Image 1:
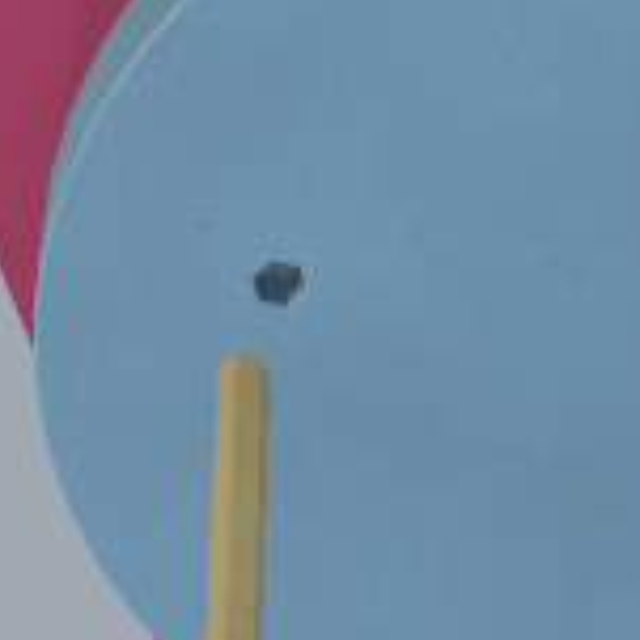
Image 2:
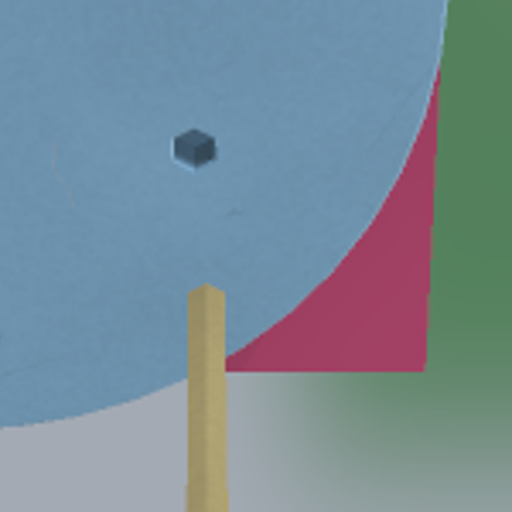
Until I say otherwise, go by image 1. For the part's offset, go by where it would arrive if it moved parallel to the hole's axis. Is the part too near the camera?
Yes
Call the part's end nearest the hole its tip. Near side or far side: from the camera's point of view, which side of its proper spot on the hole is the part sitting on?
Near side
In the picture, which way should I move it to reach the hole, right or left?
right
